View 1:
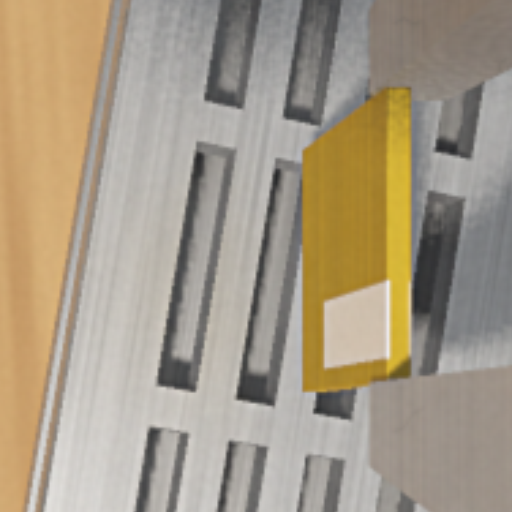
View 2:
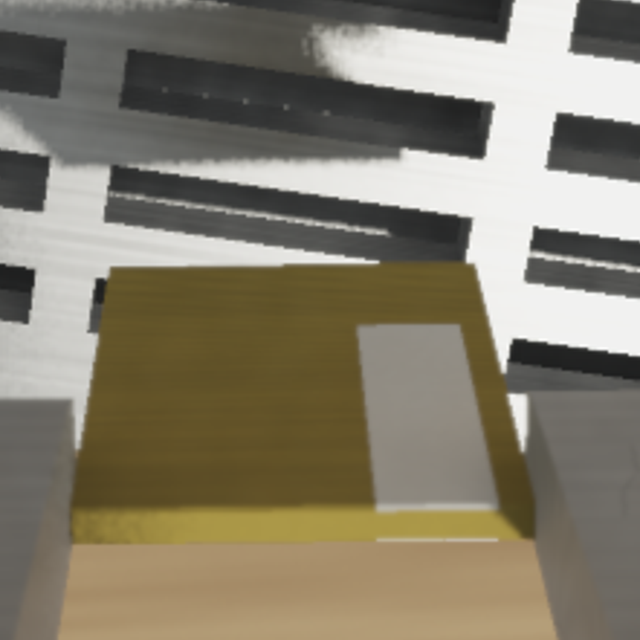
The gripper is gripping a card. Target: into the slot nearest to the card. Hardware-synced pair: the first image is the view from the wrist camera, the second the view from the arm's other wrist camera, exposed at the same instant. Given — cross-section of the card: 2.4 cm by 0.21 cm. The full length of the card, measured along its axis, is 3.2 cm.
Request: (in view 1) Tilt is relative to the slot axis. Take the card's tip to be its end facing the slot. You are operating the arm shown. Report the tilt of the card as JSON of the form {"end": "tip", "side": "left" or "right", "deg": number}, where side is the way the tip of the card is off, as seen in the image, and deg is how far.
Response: {"end": "tip", "side": "right", "deg": 2}
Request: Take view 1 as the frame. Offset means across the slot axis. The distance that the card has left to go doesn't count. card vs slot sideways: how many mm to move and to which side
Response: 0.6 mm, left
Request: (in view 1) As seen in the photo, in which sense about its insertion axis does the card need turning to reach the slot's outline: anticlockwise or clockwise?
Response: clockwise
